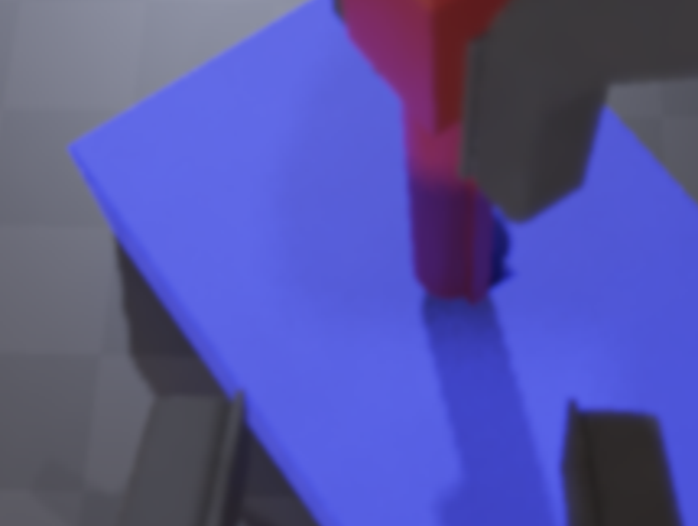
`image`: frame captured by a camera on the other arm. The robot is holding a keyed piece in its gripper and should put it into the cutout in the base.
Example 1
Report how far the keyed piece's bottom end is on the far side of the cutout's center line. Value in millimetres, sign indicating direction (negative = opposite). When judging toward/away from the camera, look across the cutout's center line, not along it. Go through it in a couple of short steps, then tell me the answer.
Bottom at x=449, y=264, cutout at x=468, y=243
Gap along the axis ≈ 4.2 mm
Pushed straight in, it lands at x=449, y=279
Its miss has a component of 36.5 px closer to the camera
Scale that way ≈ 7.41 px/mm
Offset = 36.5 / 7.41 = 4.9 mm
Final answer: -4.9
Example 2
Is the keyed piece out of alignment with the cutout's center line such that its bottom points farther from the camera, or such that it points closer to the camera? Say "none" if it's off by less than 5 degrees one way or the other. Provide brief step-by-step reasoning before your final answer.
If it were straight, the keyed piece would be seen about 25° from end-on
It's seen about 25° from end-on
Its top leans 25 - 25 = 0°
Final answer: none
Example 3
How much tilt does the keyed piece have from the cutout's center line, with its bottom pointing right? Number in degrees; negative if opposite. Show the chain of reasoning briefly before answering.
Bottom at x=449, y=264
30 mm back along its center line: x=449, y=130
If it were straight, that would be at x=449, y=130
The difference has a component of 0.0 px left
At about 10.4 px/mm, that's 0.0 / 10.4 = 0.0 mm
Its top leans asin(0.0 / 30) = 0° that way
Final answer: 0
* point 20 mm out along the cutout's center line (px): x=471, y=160
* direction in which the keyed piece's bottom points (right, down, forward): [0.03, 0.35, 0.94]
